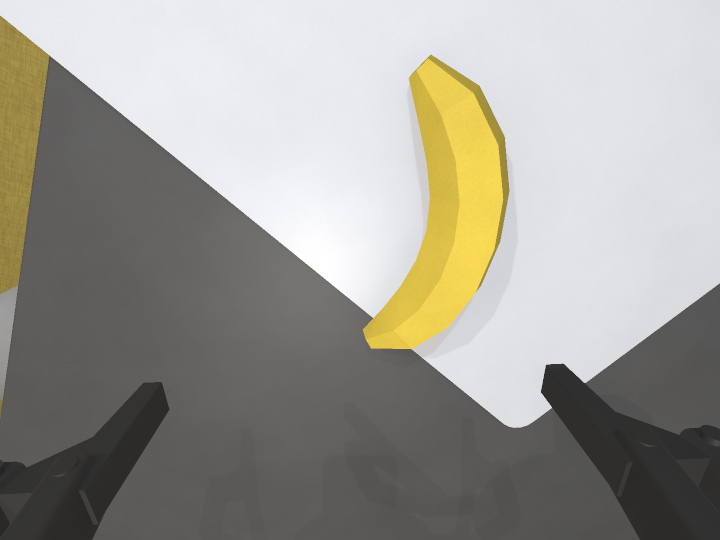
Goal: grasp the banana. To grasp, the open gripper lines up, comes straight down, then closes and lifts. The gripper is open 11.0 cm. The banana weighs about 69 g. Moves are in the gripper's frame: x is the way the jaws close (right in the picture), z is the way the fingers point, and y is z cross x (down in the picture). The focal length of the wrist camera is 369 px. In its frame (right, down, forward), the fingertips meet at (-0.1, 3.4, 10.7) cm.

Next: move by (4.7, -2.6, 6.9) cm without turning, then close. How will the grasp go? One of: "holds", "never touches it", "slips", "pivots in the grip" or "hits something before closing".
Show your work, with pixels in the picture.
Open fingertips: (332, 237) and (579, 227)
Their height above the table: 0.8 cm
Way in: clear.
The fingers overlap it by 2.0 cm from their tips.
Width at the pads: 3.4 cm
Once gripped, the pads press on it about 10° from head-on.
Weight: about 69 g
Center of mass: (446, 233), 0.7 cm horizontally from the middle of where it's gripped
The pads can hold that.
Answer: holds

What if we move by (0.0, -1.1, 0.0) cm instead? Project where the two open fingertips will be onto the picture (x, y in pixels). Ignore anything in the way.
(157, 364) and (549, 347)

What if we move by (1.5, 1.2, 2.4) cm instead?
(244, 376) and (545, 362)

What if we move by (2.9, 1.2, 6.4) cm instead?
(298, 319) and (533, 309)

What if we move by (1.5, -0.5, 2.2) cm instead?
(235, 338) and (556, 324)

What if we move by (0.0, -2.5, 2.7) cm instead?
(186, 279) and (514, 266)

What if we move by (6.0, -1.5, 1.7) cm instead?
(368, 314) and (704, 299)

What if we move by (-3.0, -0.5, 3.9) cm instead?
(128, 318) and (417, 306)
